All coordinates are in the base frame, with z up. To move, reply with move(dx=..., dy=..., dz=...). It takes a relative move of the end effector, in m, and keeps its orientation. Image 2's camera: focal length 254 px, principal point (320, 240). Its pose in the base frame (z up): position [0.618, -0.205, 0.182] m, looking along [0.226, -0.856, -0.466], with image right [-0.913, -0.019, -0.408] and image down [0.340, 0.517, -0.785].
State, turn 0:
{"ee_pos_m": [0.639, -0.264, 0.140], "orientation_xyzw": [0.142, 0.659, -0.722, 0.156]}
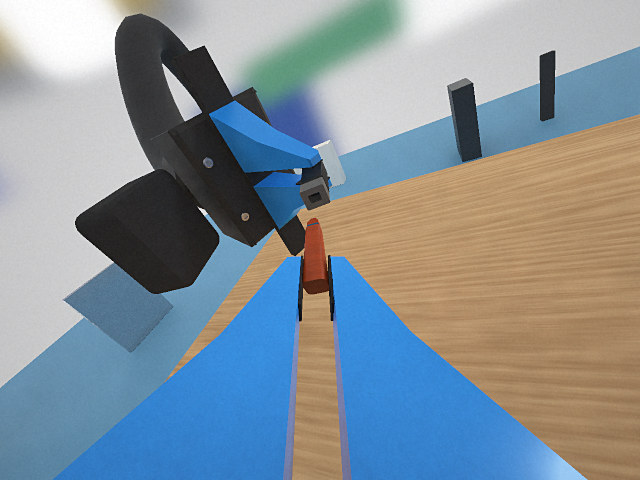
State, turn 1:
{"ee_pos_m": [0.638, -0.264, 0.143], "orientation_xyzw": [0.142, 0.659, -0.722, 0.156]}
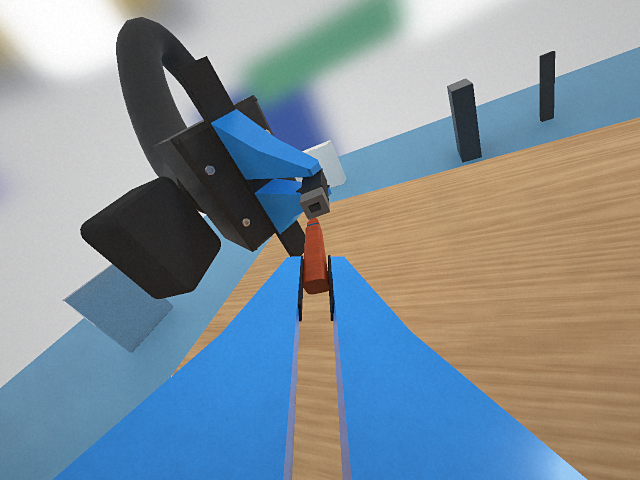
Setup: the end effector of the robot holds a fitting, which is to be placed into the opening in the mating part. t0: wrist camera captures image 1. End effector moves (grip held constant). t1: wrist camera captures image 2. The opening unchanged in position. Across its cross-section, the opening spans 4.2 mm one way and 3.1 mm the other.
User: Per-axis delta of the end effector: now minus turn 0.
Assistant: [-0.001, 0.000, 0.003]
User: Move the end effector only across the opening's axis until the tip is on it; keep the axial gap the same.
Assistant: move(dx=-0.001, dy=0.000, dz=0.001)
